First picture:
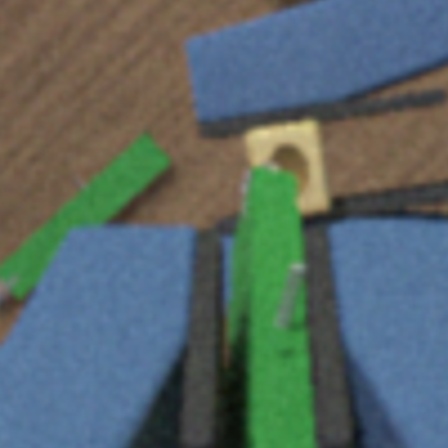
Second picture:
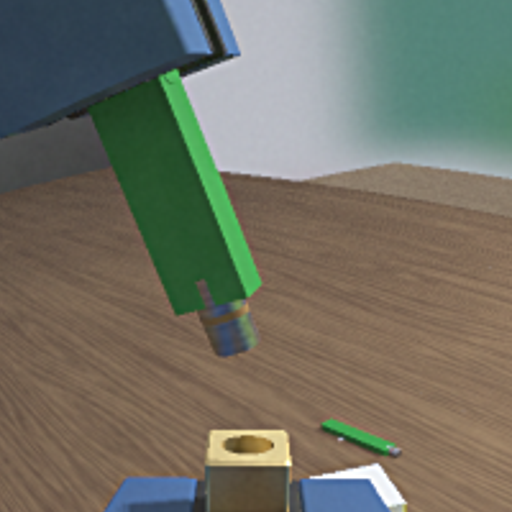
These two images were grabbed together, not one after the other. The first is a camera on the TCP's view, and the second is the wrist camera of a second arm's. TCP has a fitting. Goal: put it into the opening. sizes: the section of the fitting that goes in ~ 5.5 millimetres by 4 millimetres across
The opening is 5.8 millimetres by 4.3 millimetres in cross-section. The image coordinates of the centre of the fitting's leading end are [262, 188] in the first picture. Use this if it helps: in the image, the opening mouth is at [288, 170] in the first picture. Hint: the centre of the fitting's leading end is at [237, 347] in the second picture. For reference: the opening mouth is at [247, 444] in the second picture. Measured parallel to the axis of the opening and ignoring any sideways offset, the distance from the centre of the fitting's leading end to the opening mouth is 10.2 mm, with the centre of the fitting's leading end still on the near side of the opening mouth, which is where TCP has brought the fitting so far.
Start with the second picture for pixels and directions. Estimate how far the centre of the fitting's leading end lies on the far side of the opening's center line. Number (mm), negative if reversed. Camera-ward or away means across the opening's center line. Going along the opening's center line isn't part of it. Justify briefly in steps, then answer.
Leading end at [237, 347], opening at [247, 444]
Gap along the axis ≈ 10.2 mm
Pushed straight in, it lands at [238, 432]
Its miss has a component of 11.8 px further from the camera
Scale that way ≈ 4.29 px/mm
Offset = 11.8 / 4.29 = 2.8 mm
Final answer: 2.8
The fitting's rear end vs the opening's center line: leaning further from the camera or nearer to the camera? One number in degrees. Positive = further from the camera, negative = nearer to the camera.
2
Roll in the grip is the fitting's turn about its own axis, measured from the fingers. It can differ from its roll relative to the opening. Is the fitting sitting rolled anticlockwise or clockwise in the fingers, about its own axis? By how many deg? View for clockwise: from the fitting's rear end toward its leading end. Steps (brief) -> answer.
Across its leading end, its midline runs from [216, 352] to [260, 343]
Square in the fingers, that would run from [214, 355] to [261, 340]
So it's rolled about 15° clockwise
Final answer: Clockwise, 15 deg
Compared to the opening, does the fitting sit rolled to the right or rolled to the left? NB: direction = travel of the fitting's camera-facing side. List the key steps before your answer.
Across its leading end, its midline runs from [216, 352] to [260, 343]
Matched to the opening, that would run from [214, 356] to [262, 339]
So it's rolled about 22° to the left
Final answer: Left
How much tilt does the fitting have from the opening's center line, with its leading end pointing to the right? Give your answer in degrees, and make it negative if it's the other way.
21
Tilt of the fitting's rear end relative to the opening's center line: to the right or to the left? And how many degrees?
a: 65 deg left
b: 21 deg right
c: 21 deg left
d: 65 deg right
c
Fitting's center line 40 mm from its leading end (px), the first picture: [267, 420]
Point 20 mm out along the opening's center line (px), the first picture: [291, 175]
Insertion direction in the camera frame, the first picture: [0.02, -0.02, 1.00]
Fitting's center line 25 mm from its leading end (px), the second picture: [147, 125]
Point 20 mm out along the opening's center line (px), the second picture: [248, 264]
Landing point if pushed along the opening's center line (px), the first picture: [263, 185]
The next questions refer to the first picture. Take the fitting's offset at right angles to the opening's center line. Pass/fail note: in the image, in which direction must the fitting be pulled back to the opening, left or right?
Right
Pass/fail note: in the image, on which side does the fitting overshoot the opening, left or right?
Left
